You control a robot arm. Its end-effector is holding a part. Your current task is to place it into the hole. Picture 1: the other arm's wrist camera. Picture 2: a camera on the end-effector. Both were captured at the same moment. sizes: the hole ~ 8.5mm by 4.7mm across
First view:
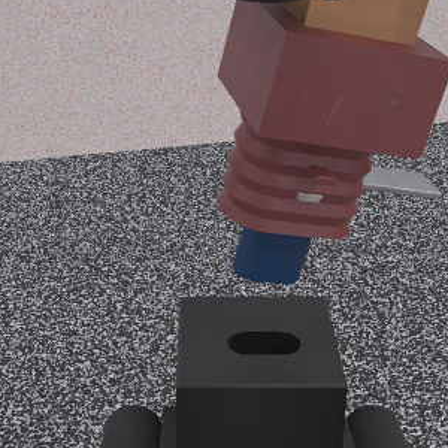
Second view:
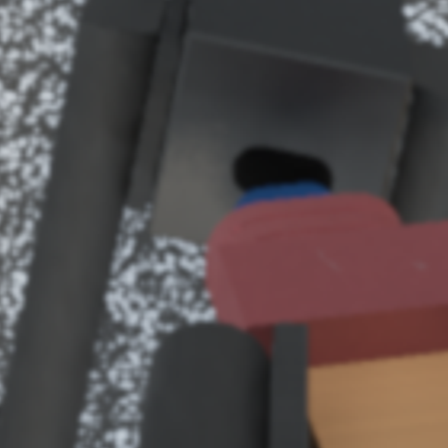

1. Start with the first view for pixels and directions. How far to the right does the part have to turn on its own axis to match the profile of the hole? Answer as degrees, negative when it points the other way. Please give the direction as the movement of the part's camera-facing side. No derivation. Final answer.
-12
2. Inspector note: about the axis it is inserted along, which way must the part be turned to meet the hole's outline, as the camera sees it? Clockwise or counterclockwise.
clockwise
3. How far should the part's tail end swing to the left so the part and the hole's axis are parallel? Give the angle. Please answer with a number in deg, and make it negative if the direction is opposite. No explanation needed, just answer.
13
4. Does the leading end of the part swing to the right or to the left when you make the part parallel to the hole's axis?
Right
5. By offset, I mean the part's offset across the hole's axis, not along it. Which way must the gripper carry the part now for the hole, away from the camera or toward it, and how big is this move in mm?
Toward the camera, 1.2 mm.
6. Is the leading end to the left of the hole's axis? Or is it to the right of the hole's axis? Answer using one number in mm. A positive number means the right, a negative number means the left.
-0.2
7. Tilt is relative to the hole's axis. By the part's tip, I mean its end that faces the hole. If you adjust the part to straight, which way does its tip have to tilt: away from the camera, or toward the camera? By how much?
Away from the camera, 2 degrees
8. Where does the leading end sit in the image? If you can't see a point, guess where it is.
[265, 273]
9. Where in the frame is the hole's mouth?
[264, 343]
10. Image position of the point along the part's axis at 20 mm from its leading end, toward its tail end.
[315, 109]
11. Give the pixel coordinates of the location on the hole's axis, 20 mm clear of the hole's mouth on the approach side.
[270, 185]
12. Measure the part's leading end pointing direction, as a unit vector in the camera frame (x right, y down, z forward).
[-0.23, 0.88, 0.41]
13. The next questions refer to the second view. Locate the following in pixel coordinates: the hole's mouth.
[282, 176]
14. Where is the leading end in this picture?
[283, 209]
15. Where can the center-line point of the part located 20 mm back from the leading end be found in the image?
[344, 348]
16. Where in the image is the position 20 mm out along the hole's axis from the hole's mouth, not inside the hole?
[277, 296]
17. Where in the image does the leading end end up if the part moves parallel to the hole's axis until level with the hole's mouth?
[284, 162]
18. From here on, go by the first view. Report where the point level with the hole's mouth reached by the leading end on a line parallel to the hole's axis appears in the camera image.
[262, 337]
